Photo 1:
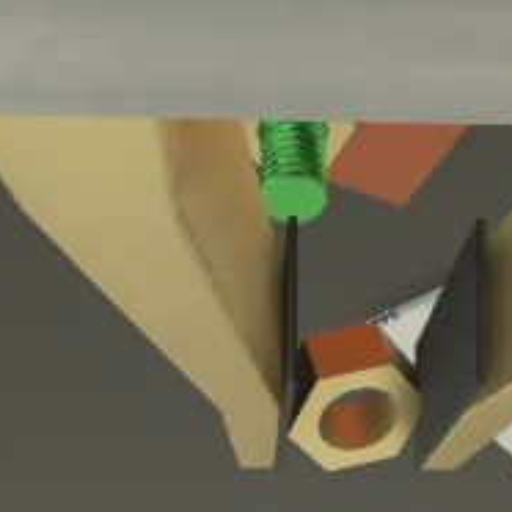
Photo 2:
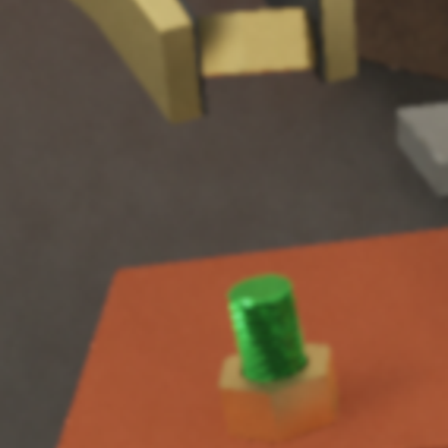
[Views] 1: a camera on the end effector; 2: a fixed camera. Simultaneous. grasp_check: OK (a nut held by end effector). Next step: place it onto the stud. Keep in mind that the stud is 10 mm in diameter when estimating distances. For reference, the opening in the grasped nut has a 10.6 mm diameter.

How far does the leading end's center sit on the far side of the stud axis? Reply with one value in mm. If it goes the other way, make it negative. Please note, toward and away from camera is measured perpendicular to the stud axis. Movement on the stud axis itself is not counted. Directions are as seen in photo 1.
-3
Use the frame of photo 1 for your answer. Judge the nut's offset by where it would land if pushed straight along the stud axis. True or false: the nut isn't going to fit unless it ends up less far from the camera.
False
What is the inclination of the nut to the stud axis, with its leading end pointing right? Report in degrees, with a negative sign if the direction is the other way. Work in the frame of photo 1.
-12
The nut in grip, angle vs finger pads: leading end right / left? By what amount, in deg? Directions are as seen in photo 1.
Left, 10 deg
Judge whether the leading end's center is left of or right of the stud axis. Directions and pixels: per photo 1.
Right
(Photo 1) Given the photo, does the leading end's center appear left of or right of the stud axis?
Right
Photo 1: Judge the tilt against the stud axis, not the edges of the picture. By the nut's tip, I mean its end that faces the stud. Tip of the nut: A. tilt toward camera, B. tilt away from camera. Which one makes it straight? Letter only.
A
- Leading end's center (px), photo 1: (343, 376)
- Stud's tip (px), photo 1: (293, 201)
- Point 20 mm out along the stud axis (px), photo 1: (294, 317)
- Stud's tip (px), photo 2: (259, 288)
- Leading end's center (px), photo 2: (255, 71)
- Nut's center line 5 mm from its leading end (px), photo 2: (252, 37)
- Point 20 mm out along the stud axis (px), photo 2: (235, 162)
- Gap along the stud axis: 31 mm
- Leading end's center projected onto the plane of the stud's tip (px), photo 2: (292, 269)
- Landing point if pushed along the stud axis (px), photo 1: (338, 186)
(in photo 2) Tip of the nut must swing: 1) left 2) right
2
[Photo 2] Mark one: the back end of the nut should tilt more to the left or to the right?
left
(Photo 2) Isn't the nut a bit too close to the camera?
No
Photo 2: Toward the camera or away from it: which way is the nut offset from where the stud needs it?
Away
